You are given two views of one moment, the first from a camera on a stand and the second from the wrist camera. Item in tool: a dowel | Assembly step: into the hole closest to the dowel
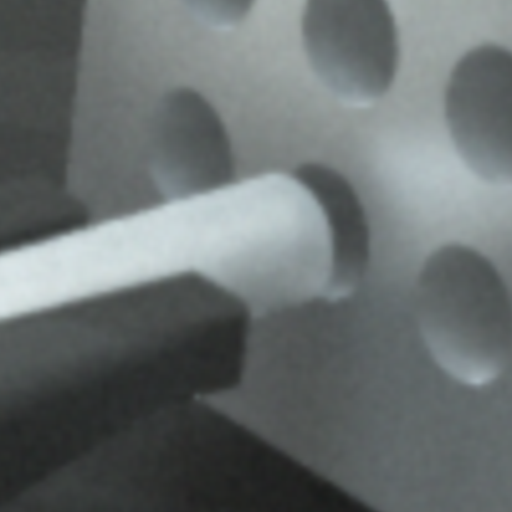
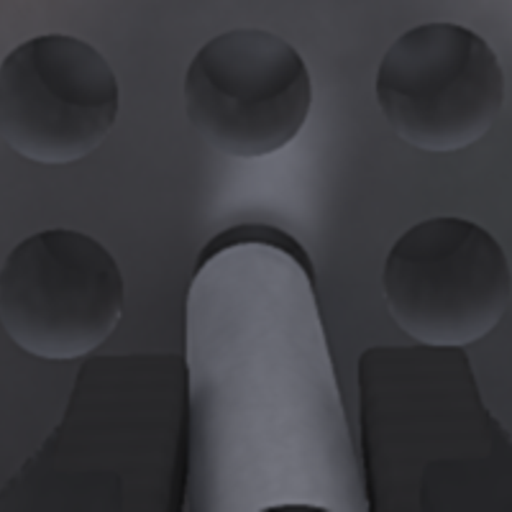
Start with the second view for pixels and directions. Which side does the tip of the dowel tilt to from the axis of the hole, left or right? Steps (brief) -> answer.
Tip at [250, 308]
20 mm back along its center line: [268, 441]
If it were straight, that would be at [242, 444]
The difference has a component of 25.3 px right
At about 15.15 px/mm, that's 25.3 / 15.15 = 1.7 mm
Its rear end leans asin(1.7 / 20) = 5° that way, so its tip points left
Final answer: left
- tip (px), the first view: [284, 239]
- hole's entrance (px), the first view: [322, 231]
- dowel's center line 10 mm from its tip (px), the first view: [196, 267]
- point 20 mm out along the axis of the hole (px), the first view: [131, 280]
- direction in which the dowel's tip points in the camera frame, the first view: [0.71, -0.27, 0.65]
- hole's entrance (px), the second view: [253, 288]
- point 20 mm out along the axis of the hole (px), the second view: [246, 413]
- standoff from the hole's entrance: 4.0 mm
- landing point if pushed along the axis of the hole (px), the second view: [251, 287]
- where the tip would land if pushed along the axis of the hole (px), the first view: [321, 229]
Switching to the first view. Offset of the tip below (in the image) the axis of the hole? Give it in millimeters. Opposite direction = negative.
-0.1
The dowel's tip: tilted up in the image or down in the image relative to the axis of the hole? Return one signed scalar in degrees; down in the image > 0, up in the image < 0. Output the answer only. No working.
-2
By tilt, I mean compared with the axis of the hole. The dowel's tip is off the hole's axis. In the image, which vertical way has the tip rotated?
Up
